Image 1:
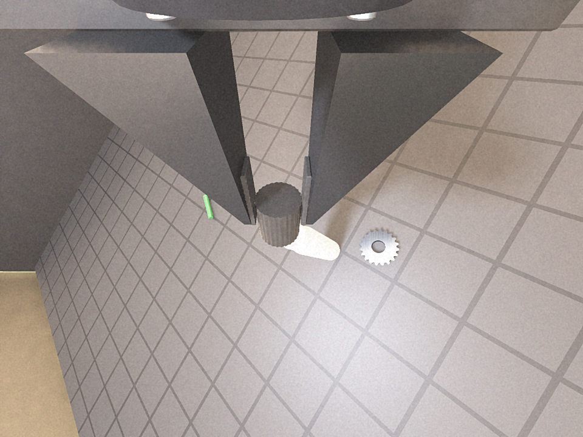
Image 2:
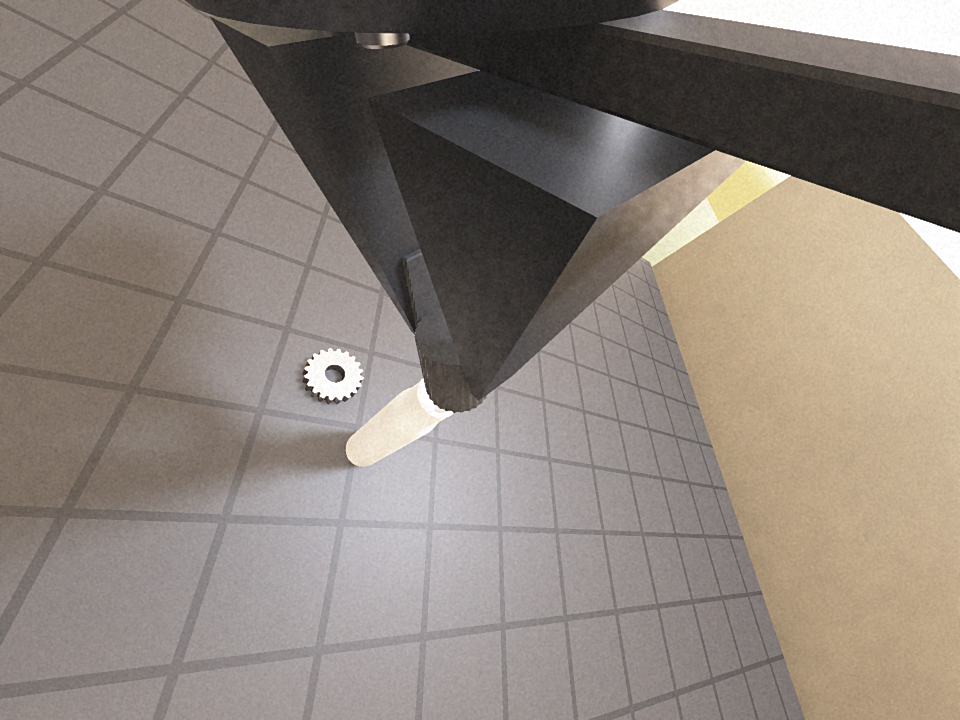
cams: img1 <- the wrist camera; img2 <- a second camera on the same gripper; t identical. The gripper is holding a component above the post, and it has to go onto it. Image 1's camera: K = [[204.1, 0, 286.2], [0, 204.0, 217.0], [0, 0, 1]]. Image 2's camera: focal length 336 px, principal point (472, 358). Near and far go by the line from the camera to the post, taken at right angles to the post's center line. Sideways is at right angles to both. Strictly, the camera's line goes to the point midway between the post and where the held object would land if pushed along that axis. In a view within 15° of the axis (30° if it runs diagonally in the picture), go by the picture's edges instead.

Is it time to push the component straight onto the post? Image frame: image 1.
Not yet. Tilt the component's rear end 30° toward the bottom of the picture and 15° further from the camera, pivoting on its leading end. Shift the component 1 mm toward the bottom of the picture and 1 mm nearer to the camera. Then slide it straight on.

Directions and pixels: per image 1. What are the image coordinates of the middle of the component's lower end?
(279, 229)

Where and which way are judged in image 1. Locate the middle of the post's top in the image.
(291, 235)

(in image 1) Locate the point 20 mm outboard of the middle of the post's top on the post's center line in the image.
(278, 230)

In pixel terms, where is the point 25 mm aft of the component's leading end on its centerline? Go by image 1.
(278, 203)

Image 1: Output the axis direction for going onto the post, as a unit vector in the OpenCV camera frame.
[0.43, 0.23, 0.87]

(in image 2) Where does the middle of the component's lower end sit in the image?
(457, 383)

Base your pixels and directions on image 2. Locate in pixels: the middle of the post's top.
(438, 395)

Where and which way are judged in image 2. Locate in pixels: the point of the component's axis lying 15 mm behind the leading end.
(456, 359)

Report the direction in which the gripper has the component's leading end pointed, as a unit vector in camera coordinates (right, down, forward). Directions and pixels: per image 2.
[0.00, 0.60, 0.80]

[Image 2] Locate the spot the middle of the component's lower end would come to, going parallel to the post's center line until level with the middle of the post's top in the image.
(437, 397)

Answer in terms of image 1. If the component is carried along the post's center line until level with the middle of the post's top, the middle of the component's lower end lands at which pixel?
(290, 234)

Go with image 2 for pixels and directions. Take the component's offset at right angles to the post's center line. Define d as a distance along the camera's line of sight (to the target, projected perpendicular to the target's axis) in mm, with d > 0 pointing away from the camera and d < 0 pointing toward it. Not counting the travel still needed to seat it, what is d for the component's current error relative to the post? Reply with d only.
-1

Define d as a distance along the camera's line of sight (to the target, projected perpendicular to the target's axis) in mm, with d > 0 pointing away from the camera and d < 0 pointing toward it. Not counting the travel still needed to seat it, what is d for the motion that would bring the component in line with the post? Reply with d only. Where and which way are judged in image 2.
1
